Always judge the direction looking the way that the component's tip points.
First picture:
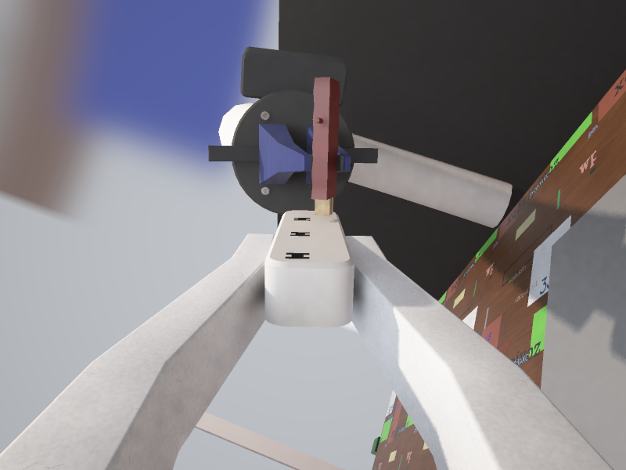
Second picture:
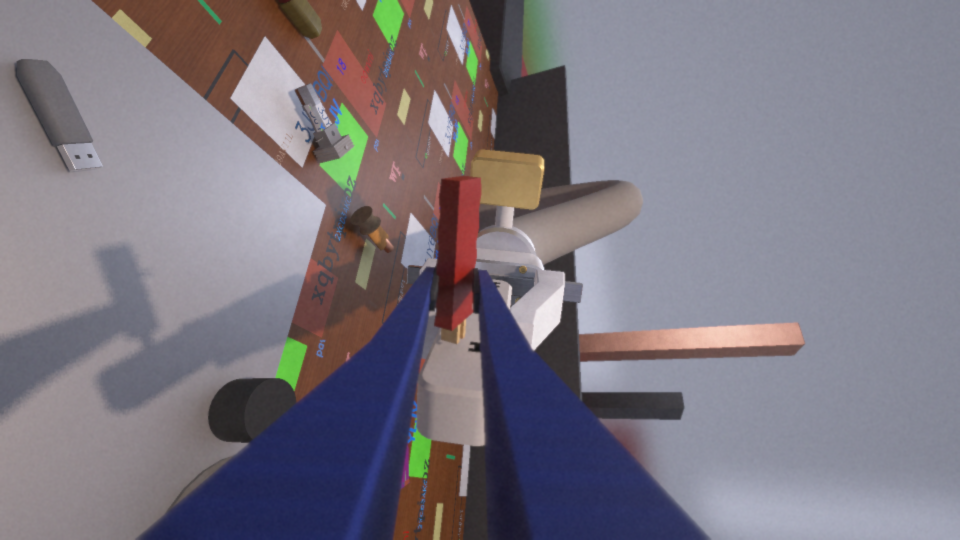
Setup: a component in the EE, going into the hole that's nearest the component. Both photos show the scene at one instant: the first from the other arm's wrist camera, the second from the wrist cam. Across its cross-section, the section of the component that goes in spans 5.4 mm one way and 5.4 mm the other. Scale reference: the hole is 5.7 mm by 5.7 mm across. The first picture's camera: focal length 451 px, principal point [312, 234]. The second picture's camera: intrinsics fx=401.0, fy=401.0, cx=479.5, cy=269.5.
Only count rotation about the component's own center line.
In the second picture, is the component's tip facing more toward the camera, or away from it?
away
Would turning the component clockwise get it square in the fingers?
no
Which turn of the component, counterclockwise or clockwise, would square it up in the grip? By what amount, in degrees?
26° counterclockwise
